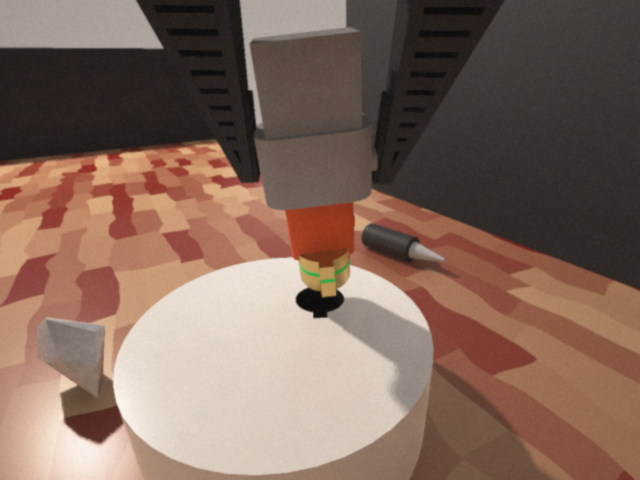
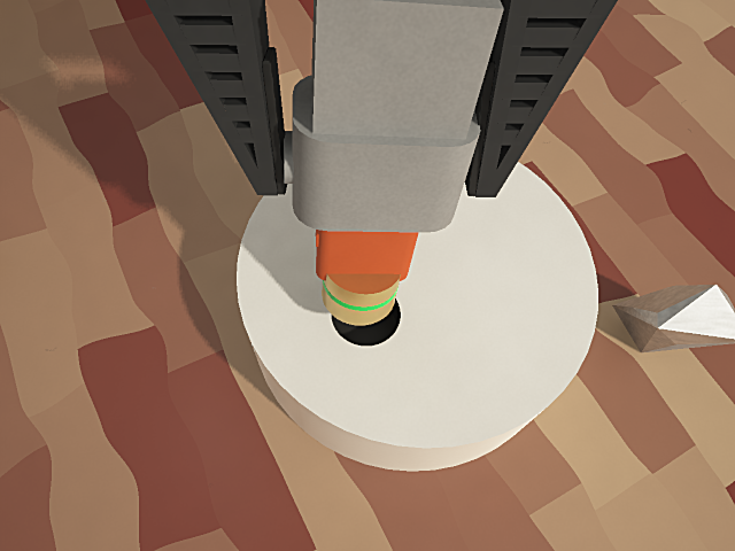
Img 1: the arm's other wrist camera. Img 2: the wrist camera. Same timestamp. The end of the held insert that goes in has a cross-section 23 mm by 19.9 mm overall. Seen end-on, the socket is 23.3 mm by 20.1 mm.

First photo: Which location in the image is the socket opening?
(319, 298)
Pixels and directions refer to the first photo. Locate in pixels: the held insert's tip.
(325, 275)
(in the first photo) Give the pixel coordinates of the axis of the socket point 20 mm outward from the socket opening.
(318, 254)
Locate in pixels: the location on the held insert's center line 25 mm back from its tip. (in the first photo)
(320, 221)
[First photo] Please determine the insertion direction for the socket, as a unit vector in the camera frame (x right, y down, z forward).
[0.03, 0.92, 0.39]
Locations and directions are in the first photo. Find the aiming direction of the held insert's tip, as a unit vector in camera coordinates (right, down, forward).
[0.09, 0.83, 0.55]
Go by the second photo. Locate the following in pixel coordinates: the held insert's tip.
(358, 296)
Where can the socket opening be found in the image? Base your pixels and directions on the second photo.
(365, 313)
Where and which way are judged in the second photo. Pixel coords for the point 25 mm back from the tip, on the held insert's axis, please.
(367, 233)
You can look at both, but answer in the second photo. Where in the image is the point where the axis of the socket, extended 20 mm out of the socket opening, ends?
(368, 281)
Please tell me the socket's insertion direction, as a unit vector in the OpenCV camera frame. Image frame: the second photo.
[-0.04, 0.48, 0.88]
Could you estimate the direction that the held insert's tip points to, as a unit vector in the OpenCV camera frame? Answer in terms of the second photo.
[-0.10, 0.62, 0.78]
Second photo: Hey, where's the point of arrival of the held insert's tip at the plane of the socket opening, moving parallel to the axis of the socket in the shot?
(357, 313)
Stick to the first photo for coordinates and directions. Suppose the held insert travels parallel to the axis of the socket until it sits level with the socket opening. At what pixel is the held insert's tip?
(325, 298)
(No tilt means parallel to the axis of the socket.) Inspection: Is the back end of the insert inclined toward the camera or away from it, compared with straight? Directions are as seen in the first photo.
The back end is inclined 10° toward the camera.
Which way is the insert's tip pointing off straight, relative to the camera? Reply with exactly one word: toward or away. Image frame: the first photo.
away
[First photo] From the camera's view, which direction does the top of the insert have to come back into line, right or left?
Right
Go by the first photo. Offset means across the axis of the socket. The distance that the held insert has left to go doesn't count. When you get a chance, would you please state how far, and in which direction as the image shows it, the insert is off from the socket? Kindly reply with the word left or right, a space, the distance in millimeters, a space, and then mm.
right 3 mm
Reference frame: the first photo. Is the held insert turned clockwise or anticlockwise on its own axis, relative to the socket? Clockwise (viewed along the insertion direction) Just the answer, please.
Anticlockwise
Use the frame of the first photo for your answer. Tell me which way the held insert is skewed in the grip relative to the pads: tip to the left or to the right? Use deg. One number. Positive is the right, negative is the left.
6
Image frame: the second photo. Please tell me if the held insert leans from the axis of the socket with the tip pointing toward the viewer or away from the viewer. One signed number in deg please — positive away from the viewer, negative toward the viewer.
-10
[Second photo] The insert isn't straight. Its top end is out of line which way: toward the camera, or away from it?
away
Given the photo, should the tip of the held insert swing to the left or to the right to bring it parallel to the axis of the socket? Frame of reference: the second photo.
Right
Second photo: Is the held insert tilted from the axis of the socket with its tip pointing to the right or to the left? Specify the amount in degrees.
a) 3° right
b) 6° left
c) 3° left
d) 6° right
c
